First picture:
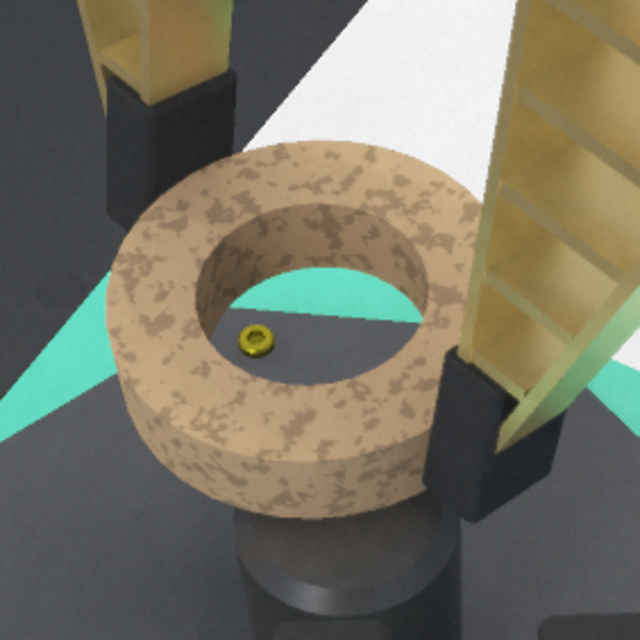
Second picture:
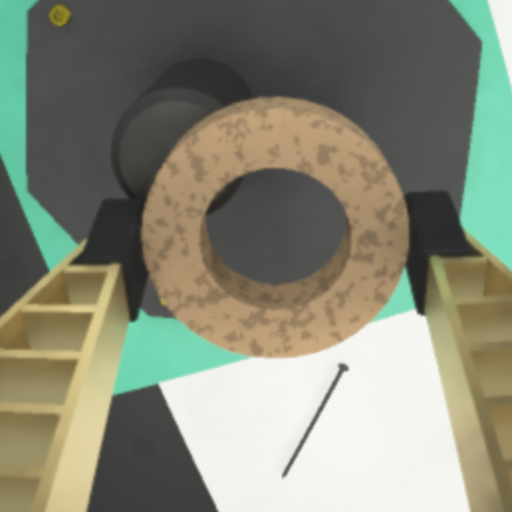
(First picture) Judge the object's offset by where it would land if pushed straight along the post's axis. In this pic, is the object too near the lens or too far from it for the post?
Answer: Too far
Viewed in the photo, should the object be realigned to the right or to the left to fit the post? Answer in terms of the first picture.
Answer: Right
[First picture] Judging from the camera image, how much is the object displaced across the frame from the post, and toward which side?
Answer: 1.1 mm toward the left
